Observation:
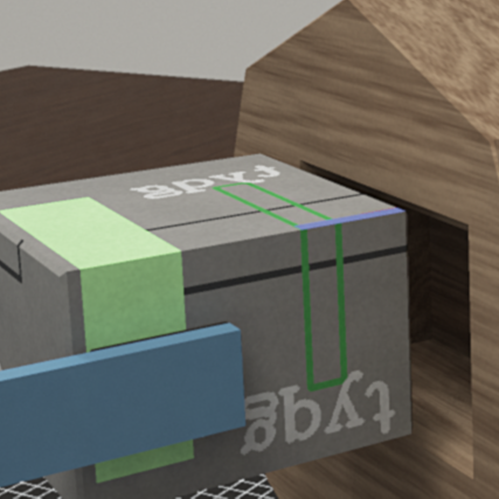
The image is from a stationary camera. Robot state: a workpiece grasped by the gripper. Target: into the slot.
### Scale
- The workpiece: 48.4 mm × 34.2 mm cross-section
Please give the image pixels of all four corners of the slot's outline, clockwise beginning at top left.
[305, 172], [461, 235], [465, 462], [313, 366]

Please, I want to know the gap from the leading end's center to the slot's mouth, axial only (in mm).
5.7

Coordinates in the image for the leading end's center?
[334, 283]

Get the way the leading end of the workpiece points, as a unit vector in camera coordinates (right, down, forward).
[0.84, -0.13, 0.53]

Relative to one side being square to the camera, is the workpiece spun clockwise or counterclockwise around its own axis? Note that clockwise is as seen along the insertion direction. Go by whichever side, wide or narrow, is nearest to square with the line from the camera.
Clockwise

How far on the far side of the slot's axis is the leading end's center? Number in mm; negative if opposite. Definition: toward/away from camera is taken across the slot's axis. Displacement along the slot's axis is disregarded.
2.6

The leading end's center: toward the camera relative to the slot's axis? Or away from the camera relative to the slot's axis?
Away

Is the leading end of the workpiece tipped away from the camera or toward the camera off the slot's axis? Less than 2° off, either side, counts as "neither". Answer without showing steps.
neither

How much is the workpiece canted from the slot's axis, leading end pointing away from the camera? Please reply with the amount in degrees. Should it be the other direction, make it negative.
0.0

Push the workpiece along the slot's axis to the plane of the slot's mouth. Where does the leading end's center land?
[366, 277]

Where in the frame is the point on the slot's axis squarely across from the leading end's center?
[348, 314]

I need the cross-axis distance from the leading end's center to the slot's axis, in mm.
5.9
